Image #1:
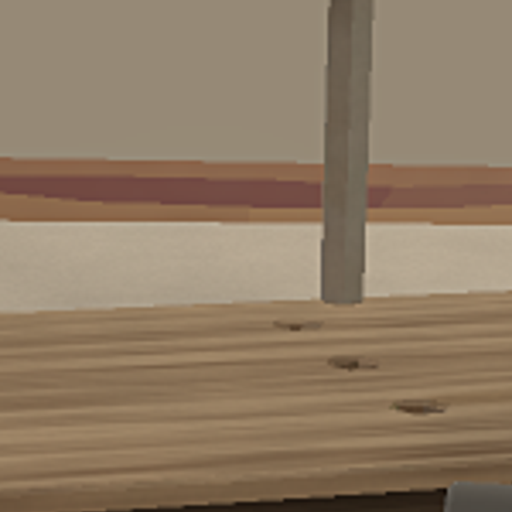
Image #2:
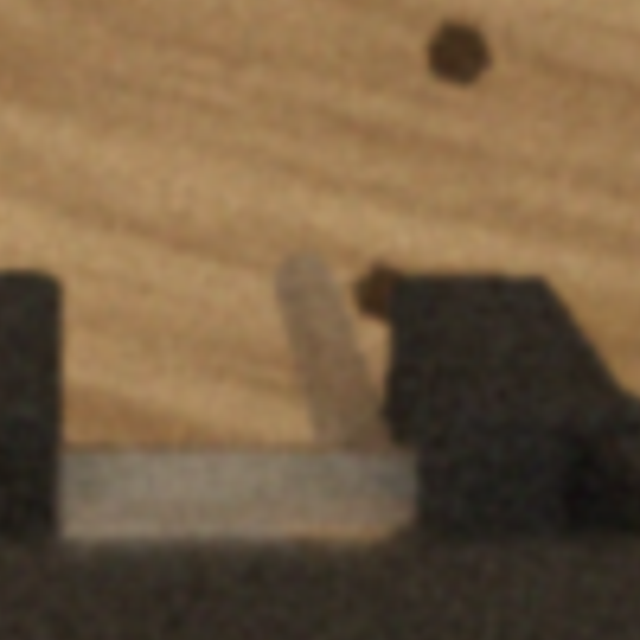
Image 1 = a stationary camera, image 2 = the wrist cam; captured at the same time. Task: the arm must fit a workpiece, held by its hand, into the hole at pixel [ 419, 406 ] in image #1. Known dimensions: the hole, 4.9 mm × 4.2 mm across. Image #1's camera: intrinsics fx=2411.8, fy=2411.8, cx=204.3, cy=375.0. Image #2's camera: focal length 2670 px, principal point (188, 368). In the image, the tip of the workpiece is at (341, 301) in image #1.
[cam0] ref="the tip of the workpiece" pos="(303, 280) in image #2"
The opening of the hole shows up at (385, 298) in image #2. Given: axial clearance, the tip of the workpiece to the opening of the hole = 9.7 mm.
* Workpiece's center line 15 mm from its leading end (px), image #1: (346, 135)
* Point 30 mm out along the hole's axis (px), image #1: (433, 77)
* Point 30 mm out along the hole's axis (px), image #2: (437, 420)
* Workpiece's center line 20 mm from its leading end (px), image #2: (328, 359)
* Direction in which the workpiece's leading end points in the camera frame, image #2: [-0.03, -0.27, 0.96]
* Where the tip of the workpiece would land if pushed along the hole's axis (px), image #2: (293, 247)
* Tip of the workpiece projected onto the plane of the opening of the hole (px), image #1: (338, 406)

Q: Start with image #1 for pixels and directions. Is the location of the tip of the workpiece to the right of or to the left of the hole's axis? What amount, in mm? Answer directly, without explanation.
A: 7 mm left

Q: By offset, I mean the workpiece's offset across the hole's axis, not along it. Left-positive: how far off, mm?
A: 7 mm

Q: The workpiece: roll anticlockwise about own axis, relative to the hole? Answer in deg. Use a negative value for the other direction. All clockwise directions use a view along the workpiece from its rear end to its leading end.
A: 15

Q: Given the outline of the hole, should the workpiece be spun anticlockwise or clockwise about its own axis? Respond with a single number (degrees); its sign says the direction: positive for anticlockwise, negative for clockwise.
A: -15

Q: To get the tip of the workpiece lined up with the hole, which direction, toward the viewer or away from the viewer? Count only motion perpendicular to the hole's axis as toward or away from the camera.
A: Away

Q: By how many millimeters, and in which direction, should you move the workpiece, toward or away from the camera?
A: 1 mm away from the camera

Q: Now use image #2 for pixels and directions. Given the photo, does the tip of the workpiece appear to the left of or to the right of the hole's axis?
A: Left

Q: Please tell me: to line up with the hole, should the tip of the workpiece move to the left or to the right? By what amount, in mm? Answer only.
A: 6 mm right
